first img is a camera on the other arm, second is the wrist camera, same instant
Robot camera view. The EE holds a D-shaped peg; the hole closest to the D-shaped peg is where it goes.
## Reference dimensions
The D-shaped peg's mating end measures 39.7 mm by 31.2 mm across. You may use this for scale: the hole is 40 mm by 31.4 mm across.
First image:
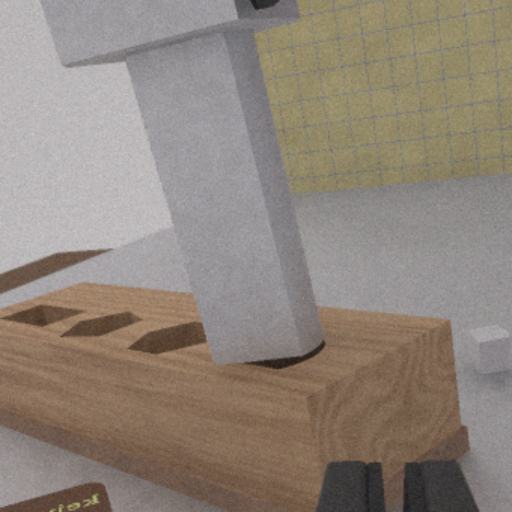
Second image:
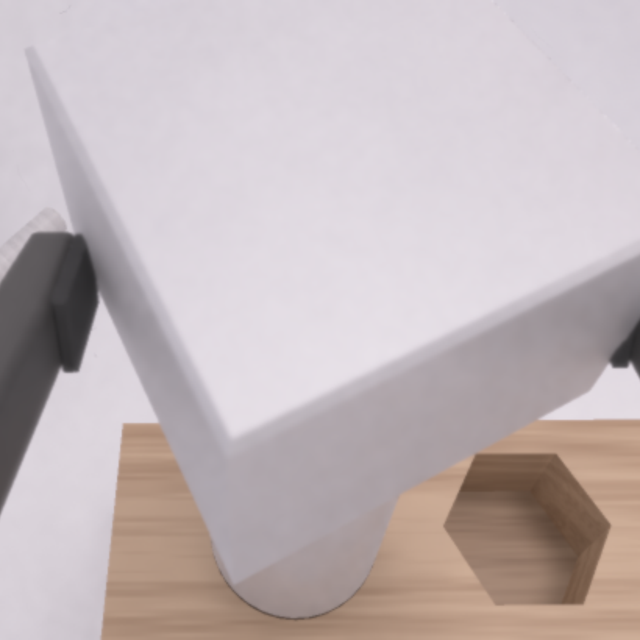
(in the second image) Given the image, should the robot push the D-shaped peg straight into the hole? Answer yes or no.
No. Tilt the D-shaped peg's tail end 2° to the left and 2° toward the bottom of the picture, pivoting on its tip. Roll it 28° clockwise, as seen from its tail end. Then push it straight in.
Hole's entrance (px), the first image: (269,352)
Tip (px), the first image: (268,348)
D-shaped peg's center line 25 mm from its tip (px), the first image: (250,280)
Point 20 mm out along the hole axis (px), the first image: (258,297)
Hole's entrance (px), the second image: (294,527)
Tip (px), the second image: (294,526)
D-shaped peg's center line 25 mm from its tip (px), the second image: (299,489)
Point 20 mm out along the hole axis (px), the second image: (294,502)
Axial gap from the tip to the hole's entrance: 1.3 mm
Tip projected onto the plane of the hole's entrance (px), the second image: (294,527)
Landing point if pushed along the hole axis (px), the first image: (269,352)

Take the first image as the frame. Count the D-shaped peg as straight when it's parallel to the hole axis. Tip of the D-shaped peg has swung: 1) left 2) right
2
